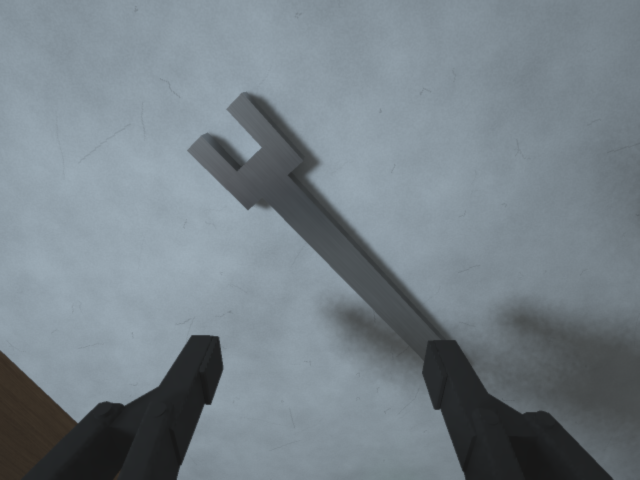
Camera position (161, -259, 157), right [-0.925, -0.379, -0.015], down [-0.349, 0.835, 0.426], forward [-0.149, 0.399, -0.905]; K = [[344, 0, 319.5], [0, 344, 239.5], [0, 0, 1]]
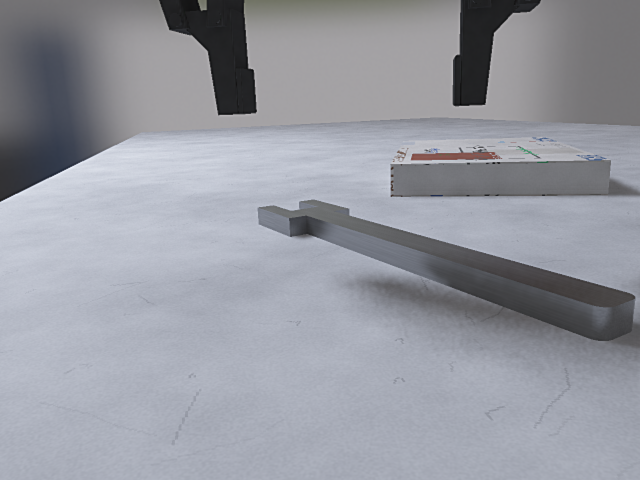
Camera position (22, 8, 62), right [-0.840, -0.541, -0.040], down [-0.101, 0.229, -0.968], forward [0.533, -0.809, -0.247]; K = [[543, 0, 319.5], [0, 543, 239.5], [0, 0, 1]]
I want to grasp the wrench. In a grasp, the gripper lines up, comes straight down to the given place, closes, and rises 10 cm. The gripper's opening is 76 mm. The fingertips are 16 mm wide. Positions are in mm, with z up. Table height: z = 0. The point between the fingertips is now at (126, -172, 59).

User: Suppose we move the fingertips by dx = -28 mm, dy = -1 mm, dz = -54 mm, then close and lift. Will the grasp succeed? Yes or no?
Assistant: Yes
